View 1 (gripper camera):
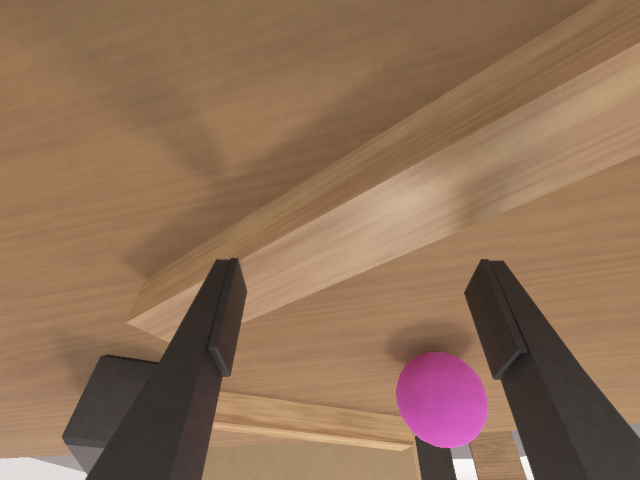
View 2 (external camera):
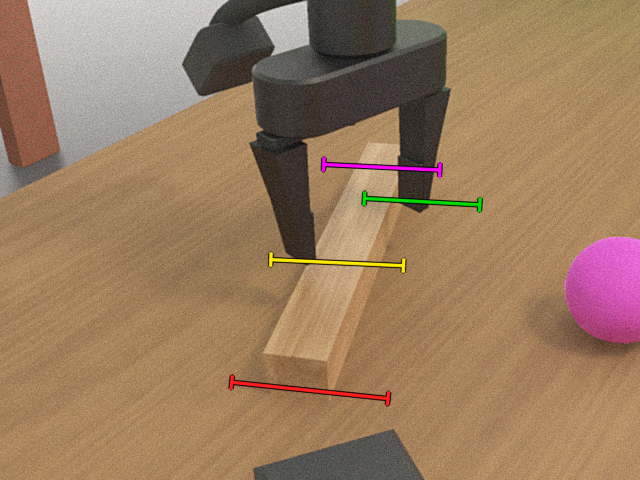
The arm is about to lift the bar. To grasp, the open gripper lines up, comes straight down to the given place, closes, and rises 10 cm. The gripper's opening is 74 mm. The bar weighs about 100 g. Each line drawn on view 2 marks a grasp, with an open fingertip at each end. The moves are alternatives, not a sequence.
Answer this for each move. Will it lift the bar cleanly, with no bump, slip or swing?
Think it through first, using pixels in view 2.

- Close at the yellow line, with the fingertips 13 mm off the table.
Open fingertips: [270, 259] and [403, 265]
Way in: clear.
The fingers overlap it by 11 mm from their tips.
Width at the pads: 31 mm
Once gripped, the pads press on it about 5° from head-on.
Weight: about 100 g
Center of mass: [352, 247], 18 mm horizontally from the middle of where it's gripped
The pads can hold that.
Answer: Yes

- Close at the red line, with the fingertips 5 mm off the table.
Open fingertips: [231, 382] and [388, 398]
Way in: clear.
The fingers overlap it by 18 mm from their tips.
Width at the pads: 29 mm
Once gripped, the pads press on it head-on.
Weight: about 100 g
Center of mass: [352, 247], 115 mm horizontally from the middle of where it's gripped
The pads can hold that.
Answer: Yes
